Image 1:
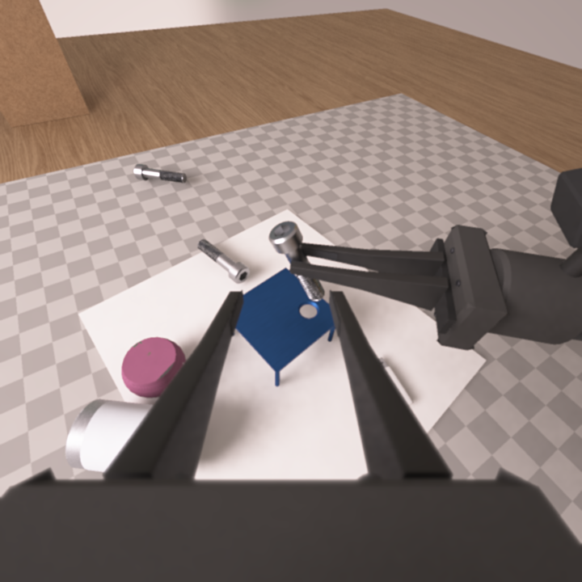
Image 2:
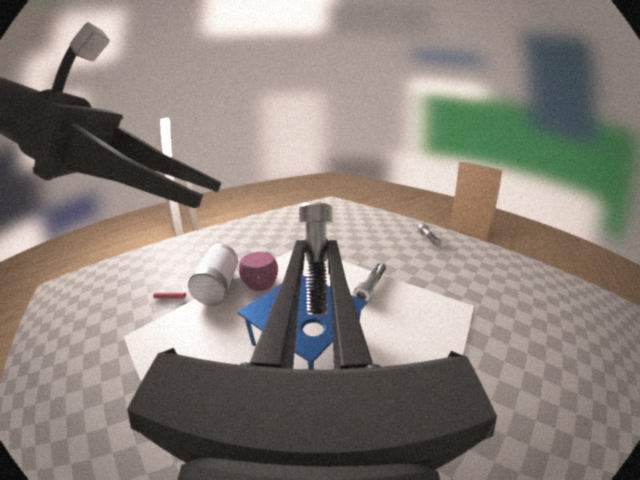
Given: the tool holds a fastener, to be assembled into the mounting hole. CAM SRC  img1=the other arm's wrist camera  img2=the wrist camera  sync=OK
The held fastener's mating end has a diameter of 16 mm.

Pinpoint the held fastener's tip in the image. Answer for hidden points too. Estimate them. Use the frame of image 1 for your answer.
(317, 294)
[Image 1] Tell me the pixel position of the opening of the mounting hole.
(308, 309)
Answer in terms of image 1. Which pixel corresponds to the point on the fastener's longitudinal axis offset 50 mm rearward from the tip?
(297, 258)
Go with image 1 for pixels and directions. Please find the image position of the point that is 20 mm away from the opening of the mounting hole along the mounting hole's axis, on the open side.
(310, 297)
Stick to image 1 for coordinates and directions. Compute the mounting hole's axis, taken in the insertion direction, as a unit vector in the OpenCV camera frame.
[-0.04, 0.62, 0.79]
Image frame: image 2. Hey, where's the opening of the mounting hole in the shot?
(313, 327)
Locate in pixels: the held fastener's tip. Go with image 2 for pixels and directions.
(317, 312)
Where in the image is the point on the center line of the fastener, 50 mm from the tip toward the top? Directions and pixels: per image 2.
(316, 246)
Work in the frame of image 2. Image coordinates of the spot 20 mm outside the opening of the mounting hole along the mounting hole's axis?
(312, 309)
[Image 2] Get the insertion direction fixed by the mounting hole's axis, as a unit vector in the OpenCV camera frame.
[0.00, 0.91, 0.41]
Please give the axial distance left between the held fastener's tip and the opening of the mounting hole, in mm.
21.5 mm
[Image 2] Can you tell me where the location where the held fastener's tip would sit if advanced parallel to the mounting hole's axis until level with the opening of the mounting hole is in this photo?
(317, 332)
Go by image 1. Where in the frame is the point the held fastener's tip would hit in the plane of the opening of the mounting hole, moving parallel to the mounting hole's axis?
(315, 307)
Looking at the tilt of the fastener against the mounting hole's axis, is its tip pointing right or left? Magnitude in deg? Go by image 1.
right, 26 degrees
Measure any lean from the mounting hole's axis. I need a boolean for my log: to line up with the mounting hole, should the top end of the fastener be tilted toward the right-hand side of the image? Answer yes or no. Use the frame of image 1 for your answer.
yes
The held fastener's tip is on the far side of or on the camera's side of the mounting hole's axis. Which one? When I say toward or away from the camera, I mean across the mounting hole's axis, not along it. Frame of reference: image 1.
far side
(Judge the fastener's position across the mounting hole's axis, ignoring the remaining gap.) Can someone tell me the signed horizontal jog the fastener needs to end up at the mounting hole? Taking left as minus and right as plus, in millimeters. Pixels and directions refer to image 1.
-6.0 mm
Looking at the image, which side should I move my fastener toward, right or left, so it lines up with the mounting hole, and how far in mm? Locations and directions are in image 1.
Left, 6.0 mm
